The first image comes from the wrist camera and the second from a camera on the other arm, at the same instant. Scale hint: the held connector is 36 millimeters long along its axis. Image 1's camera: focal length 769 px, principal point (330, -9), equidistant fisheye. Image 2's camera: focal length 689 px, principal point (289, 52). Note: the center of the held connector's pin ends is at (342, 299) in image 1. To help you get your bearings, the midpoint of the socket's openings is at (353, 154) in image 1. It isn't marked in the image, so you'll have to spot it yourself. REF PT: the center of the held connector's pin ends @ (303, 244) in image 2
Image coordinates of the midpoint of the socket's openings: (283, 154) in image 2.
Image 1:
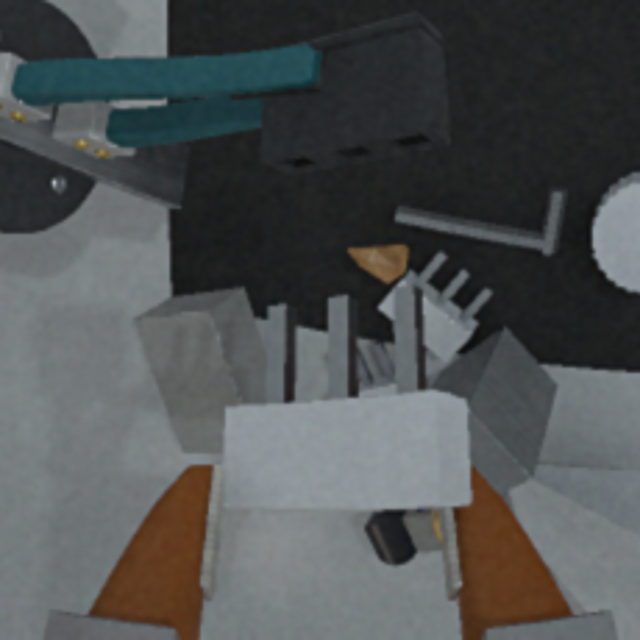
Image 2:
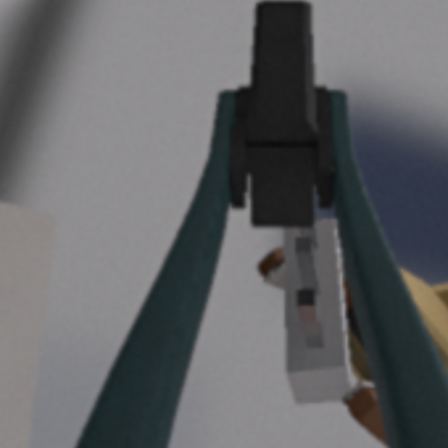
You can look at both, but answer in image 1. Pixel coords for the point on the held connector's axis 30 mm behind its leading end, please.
(343, 474)
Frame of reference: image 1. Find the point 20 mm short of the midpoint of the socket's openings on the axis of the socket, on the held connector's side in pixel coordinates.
(354, 261)
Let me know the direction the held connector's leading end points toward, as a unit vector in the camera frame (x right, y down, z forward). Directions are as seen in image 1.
[0.00, -0.77, 0.63]
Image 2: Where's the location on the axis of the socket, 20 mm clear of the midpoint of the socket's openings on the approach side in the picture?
(284, 222)
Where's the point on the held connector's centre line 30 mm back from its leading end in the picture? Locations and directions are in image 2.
(317, 312)
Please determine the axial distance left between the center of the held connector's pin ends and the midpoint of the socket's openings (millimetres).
27 mm
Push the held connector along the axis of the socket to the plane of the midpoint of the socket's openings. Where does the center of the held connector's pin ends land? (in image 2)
(305, 154)
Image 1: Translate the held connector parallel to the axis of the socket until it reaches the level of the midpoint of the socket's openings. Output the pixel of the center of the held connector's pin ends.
(342, 148)
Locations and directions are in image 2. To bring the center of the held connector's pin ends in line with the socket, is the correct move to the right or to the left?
Left
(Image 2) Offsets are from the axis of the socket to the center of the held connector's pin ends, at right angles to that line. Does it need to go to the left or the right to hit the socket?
left
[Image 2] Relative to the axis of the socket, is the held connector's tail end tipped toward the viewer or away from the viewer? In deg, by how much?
Away, 4 deg
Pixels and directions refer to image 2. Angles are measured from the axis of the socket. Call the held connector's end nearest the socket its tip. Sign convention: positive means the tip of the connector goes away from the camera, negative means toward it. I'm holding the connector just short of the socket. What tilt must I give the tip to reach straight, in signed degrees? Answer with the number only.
4
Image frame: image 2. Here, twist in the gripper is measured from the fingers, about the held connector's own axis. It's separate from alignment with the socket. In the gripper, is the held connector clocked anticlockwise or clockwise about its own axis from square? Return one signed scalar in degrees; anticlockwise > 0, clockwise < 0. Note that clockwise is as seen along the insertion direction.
30
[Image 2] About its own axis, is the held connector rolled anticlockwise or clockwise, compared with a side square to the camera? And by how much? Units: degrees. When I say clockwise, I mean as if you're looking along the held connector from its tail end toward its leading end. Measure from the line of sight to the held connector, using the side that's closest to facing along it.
Anticlockwise, 8 deg
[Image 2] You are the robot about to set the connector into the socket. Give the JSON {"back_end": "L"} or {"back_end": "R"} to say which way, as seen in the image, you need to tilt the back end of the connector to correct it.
{"back_end": "L"}
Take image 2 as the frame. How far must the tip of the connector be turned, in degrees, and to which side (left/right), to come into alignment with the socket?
7 degrees, right
